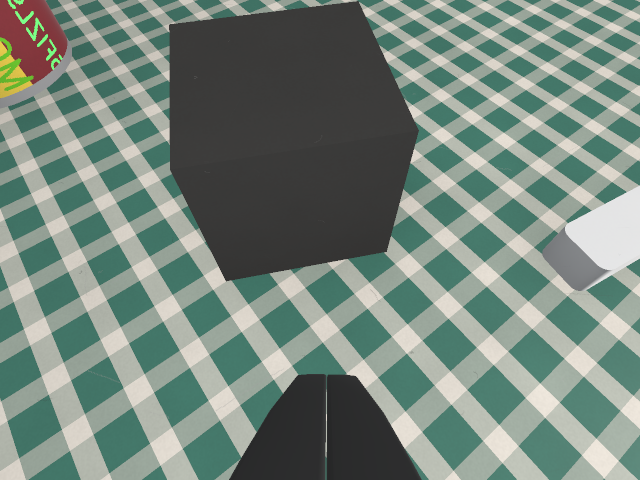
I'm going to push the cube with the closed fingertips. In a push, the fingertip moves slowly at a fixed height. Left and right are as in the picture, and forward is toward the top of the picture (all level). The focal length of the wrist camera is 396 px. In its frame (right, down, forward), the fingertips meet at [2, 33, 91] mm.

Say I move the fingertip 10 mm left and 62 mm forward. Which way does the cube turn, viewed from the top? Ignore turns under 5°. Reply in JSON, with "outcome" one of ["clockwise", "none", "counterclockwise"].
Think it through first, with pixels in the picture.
The push goes from [326, 382] to [293, 174].
In the picture, it goes mostly up.
The center of mass is at [288, 149]. Projected to the push's height, it's at [286, 135].
The push's line passes through the center of mass.
Pushing up, through the center of mass, slides it with almost no turn.
Answer: {"outcome": "none"}
